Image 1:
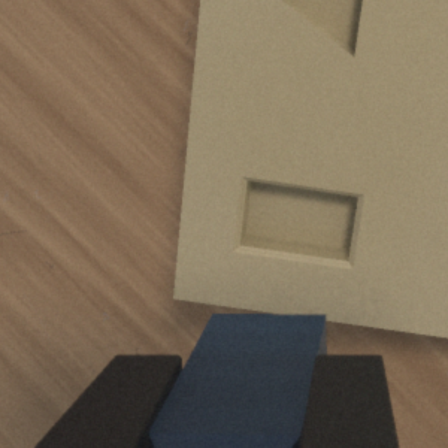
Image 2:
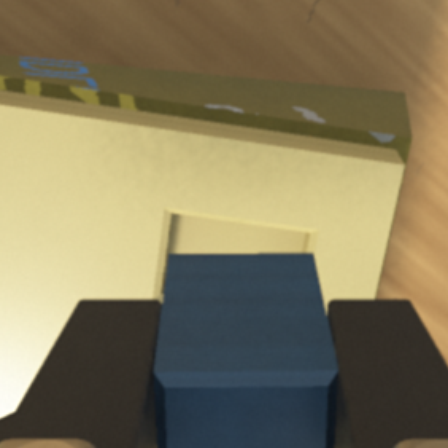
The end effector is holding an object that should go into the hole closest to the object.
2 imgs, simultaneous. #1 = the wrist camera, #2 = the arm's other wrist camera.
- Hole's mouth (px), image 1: (297, 223)
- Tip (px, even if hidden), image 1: (271, 339)
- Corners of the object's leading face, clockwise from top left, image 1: (221, 316), (320, 317), (320, 361), (223, 360)
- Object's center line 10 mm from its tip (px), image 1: (255, 384)
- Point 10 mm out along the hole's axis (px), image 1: (288, 251)
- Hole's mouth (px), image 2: (234, 266)
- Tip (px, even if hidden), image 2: (241, 285)
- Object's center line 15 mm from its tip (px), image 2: (244, 358)
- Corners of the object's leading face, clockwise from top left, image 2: (178, 258), (303, 257), (302, 312), (180, 313)
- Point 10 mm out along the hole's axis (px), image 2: (234, 299)
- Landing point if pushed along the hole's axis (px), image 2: (240, 216)
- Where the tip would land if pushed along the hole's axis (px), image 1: (294, 262)
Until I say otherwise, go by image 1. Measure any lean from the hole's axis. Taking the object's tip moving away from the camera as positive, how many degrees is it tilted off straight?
1.9°
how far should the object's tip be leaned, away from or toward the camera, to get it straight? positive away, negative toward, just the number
-1.9°
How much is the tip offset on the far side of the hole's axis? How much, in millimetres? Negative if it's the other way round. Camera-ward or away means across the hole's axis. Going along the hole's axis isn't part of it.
6.8
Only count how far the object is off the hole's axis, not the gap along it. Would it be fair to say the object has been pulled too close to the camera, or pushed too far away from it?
pushed
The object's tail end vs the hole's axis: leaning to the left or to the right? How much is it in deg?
1.4° left
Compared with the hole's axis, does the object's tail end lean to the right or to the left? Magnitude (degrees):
1.4° left
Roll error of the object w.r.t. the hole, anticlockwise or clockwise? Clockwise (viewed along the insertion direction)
Anticlockwise
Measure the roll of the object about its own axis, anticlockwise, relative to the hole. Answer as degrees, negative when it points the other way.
8.8
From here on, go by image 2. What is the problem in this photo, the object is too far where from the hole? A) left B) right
B
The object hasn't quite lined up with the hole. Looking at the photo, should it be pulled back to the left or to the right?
It should be pulled back to the left.
